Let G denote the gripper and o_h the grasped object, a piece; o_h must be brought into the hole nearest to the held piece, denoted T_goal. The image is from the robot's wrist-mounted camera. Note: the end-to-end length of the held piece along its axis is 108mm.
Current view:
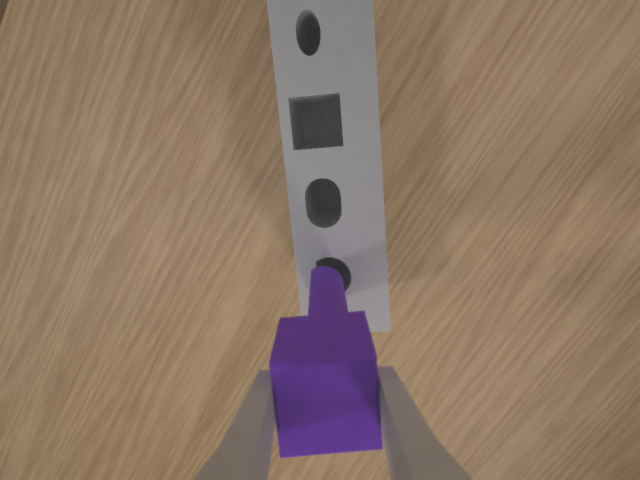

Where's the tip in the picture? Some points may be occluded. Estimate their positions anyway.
(323, 284)

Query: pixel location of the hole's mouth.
(329, 277)

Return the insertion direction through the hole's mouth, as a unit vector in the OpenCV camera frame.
[0.06, -0.25, 0.97]

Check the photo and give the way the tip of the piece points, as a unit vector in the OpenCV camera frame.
[-0.01, -0.19, 0.98]

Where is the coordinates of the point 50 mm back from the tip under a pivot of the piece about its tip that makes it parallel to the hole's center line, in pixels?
(314, 330)

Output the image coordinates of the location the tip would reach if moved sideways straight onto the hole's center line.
(329, 278)

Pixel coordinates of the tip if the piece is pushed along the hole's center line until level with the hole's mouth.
(323, 284)

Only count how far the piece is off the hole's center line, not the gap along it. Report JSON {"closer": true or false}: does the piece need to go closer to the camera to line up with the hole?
{"closer": true}

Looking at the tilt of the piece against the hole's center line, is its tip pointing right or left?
left

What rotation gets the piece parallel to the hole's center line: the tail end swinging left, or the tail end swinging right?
left

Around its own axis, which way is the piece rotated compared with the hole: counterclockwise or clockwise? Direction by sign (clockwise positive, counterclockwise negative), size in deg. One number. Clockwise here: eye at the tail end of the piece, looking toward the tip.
0

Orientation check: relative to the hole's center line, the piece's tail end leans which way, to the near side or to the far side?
near side

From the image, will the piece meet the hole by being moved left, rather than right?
No

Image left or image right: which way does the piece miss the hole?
Image left
